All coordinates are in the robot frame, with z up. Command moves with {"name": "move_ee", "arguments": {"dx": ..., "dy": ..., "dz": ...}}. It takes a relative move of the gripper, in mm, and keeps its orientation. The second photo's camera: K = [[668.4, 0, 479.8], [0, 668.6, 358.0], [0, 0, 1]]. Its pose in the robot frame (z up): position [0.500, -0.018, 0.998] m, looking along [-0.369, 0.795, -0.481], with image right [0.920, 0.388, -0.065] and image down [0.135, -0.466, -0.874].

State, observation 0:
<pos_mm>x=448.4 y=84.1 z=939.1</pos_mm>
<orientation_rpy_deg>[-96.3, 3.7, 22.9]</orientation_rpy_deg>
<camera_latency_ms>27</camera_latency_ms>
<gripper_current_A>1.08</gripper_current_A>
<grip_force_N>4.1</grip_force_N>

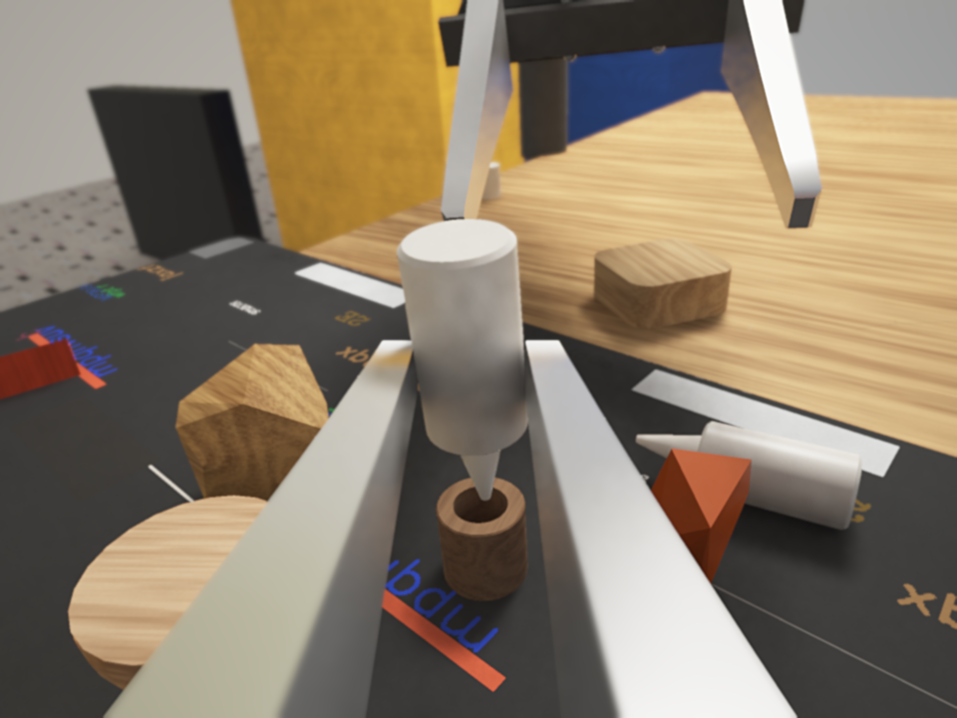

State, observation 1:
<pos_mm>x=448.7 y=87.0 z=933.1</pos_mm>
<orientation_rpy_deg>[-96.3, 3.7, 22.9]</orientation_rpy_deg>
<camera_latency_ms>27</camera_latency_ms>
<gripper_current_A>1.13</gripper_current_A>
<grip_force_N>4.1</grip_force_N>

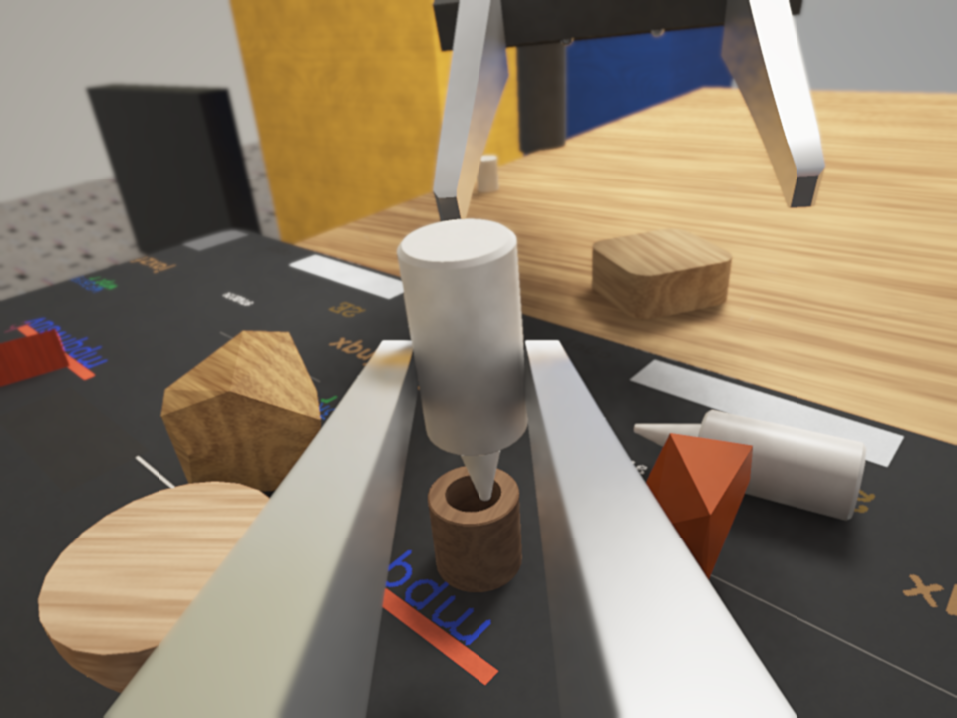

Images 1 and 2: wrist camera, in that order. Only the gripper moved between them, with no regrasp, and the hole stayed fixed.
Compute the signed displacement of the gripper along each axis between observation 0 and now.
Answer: x=0.3 y=2.9 z=-6.0
